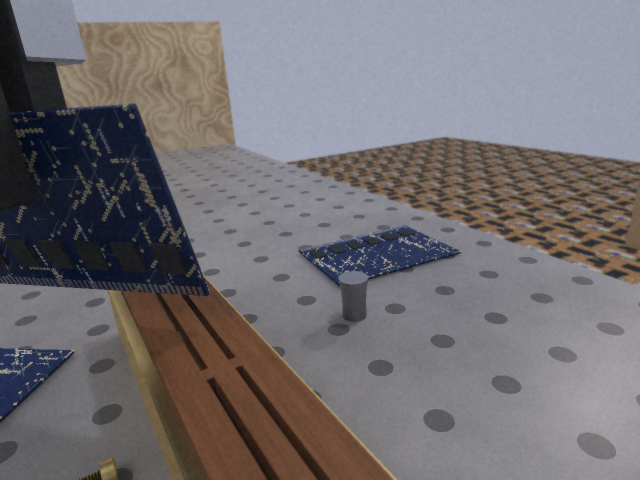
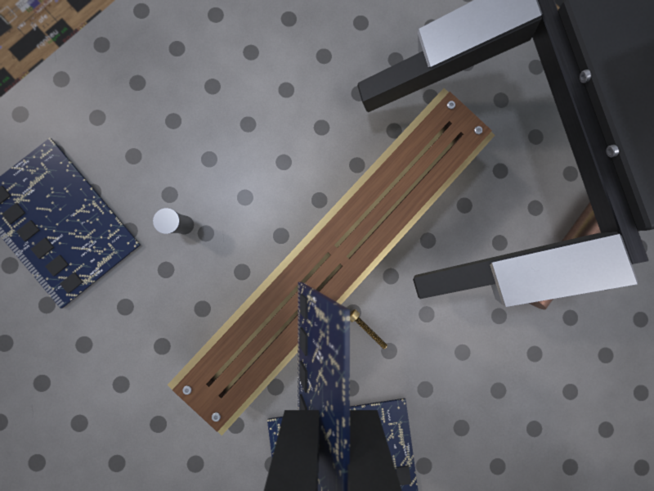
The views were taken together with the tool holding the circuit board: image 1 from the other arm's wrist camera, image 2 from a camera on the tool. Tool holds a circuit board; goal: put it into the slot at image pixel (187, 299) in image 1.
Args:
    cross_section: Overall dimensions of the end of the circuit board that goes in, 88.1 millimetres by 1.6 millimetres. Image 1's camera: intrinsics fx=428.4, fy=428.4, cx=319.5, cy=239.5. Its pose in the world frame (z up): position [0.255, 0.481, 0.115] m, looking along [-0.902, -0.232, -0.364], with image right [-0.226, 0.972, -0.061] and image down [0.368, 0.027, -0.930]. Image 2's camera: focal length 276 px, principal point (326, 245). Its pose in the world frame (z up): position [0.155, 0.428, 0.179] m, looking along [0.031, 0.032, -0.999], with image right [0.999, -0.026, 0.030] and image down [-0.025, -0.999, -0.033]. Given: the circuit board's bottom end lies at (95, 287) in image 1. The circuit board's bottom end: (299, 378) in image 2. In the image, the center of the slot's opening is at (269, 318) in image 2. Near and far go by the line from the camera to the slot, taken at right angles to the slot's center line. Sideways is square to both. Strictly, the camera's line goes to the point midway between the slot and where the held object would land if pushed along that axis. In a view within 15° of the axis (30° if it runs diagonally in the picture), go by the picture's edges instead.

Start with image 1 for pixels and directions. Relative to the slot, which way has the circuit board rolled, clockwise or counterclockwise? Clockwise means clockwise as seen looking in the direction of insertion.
Counterclockwise

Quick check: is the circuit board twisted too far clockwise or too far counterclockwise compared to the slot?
counterclockwise

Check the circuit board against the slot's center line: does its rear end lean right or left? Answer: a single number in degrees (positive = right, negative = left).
-10

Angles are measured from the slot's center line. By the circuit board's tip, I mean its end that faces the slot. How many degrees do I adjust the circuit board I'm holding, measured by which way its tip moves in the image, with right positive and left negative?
-10°

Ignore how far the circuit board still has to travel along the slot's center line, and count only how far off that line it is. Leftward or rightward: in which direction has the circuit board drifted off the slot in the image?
Leftward

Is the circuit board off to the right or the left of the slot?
It's off to the left.

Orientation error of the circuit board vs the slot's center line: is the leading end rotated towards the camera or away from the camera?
Away

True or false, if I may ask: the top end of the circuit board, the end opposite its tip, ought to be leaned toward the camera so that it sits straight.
False

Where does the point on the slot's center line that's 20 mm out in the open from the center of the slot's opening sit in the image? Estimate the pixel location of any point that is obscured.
(178, 250)

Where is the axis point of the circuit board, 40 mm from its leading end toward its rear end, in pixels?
(34, 186)

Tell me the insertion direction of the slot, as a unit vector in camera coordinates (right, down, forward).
[0.06, 0.93, 0.36]

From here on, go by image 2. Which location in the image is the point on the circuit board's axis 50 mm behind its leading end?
(332, 457)

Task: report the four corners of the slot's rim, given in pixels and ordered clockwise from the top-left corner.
(325, 254), (328, 257), (211, 384), (208, 381)

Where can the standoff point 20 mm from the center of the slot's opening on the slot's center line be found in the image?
(260, 329)

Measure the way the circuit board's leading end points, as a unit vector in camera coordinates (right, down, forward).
[-0.28, 0.01, 0.96]

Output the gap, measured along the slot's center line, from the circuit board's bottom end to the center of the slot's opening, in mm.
11.5 mm

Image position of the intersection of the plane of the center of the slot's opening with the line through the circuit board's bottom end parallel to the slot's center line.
(300, 368)

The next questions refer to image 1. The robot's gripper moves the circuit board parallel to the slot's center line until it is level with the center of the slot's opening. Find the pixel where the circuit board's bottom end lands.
(103, 316)
